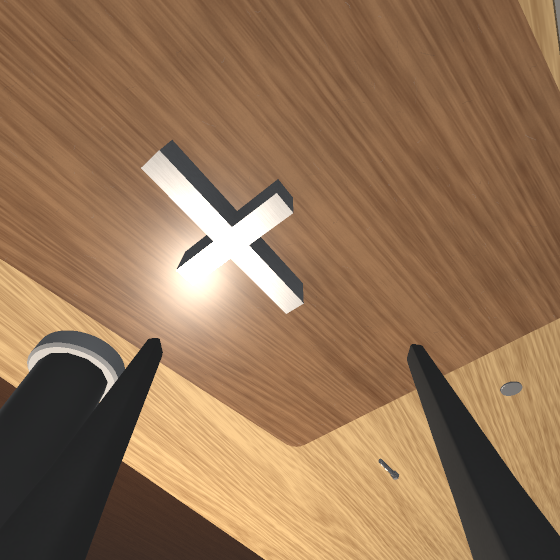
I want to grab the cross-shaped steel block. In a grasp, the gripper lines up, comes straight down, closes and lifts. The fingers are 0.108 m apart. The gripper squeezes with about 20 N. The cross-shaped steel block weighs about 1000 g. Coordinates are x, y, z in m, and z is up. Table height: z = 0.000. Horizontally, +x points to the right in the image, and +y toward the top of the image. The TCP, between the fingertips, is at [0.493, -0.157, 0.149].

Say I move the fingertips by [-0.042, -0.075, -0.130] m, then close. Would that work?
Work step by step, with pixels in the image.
Open fingertips: [174, 301] and [299, 304]
Their height above the table: 0.018 m
Way in: clear.
The fingers overlap it by 0.011 m from their tips.
They only catch its edge, so the first finger pushes it aside.
Answer: No.
